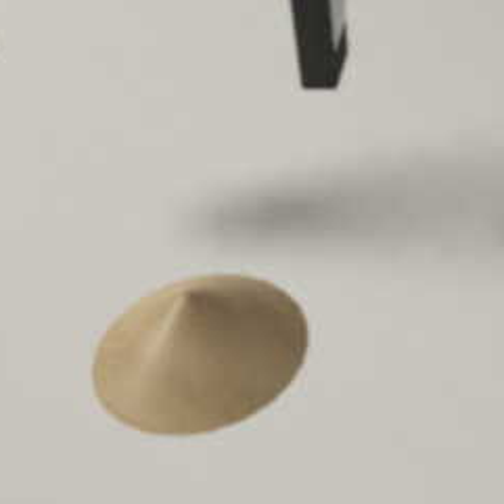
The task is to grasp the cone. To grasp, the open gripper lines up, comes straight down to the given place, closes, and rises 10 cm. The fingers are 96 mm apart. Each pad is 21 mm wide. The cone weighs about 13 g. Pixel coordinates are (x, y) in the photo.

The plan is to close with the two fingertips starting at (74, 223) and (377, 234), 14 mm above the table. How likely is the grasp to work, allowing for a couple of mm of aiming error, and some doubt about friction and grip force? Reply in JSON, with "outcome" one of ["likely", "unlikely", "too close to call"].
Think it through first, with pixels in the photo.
Way in: clear.
Between the pads: nothing. They close 11 mm short of it.
Answer: {"outcome": "unlikely"}
